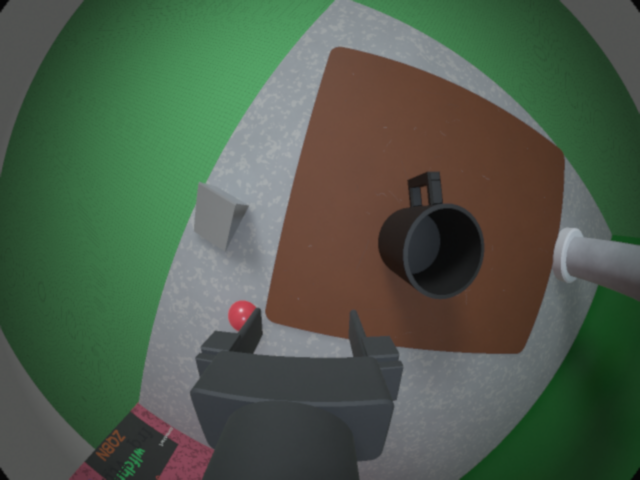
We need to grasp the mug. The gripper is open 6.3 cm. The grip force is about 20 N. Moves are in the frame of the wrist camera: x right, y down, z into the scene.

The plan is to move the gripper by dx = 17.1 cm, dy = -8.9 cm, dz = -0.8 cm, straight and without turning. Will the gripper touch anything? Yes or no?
No

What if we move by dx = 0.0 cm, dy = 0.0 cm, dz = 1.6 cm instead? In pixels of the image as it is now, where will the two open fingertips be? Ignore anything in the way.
(267, 315) and (346, 317)

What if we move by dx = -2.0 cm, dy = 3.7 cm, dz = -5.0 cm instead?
(218, 398) and (321, 408)

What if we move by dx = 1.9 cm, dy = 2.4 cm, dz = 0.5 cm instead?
(290, 349) and (371, 349)
